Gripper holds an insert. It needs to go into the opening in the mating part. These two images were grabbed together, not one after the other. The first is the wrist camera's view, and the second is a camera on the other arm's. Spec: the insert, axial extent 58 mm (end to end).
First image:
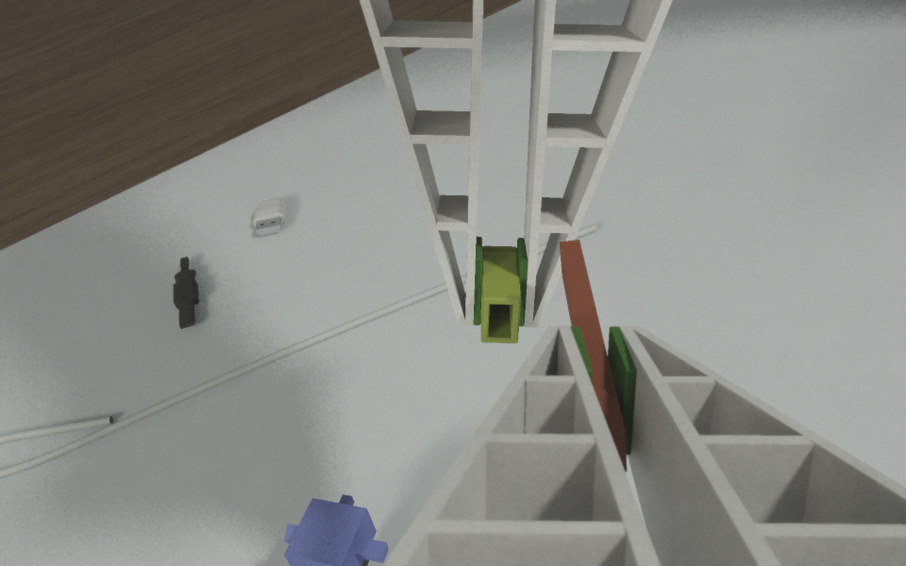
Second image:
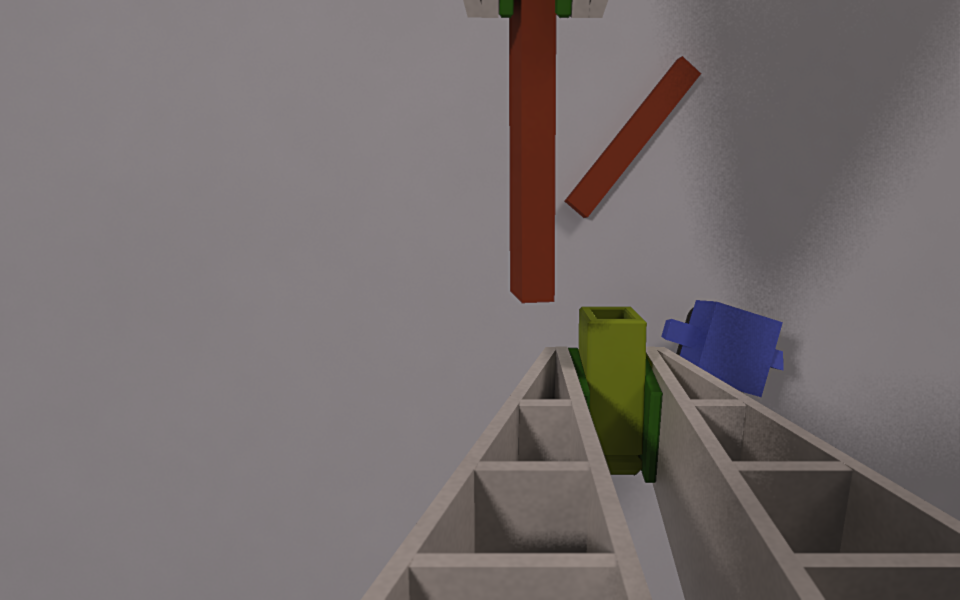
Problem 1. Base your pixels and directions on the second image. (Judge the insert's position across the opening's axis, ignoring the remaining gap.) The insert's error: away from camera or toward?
Toward the camera.
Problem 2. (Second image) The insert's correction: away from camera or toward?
Away from the camera.
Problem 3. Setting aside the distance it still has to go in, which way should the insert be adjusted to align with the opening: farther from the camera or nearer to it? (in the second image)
Farther
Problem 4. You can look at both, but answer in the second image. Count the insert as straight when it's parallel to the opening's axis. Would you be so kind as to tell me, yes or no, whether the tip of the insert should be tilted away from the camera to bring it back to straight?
No
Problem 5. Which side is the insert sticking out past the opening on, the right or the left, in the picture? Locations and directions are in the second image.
left
